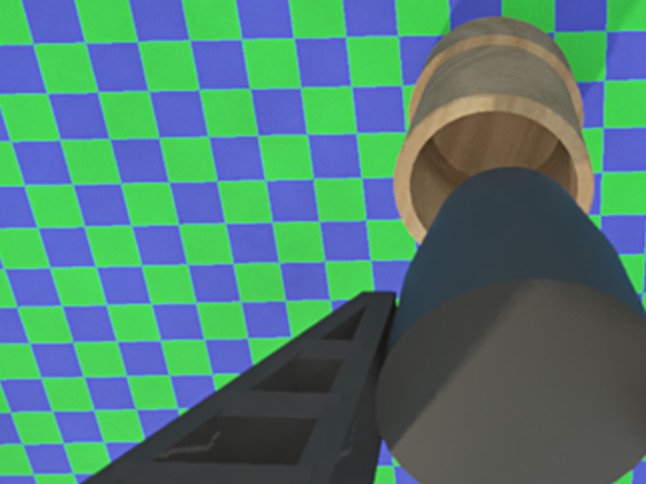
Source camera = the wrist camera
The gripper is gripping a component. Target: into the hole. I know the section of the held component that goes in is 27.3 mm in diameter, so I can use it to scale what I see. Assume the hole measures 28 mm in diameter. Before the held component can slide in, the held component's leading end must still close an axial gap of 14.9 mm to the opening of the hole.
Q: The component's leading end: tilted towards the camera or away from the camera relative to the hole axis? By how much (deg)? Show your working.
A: If it were straight, the component would be seen about 31° from end-on
It's seen about 32° from end-on
Its tail end leans 32 - 31 = 1° away from the camera, so its leading end points towards the camera
So: Towards, 1°

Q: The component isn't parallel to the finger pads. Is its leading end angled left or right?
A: Left

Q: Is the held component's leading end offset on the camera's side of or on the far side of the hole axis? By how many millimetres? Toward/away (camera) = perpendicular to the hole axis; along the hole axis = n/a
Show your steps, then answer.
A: Leading end at [508, 232], hole at [494, 189]
Gap along the axis ≈ 14.9 mm
Pushed straight in, it lands at [507, 184]
Its miss has a component of 5.3 px towards the camera
Scale that way ≈ 5.41 px/mm
Offset = 5.3 / 5.41 = 1.0 mm
So: Camera's side, 1.0 mm

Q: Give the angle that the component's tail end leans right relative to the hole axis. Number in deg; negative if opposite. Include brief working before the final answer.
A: Leading end at [508, 232]
30 mm back along its center line: [525, 397]
If it were straight, that would be at [510, 395]
The difference has a component of 15.6 px right
At about 10.22 px/mm, that's 15.6 / 10.22 = 1.5 mm
Its tail end leans asin(1.5 / 30) = 3° that way, so its leading end points left
So: 3

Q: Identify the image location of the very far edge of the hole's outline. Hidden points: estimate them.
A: [493, 261]

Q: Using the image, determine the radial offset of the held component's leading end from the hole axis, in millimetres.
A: 2.4 mm
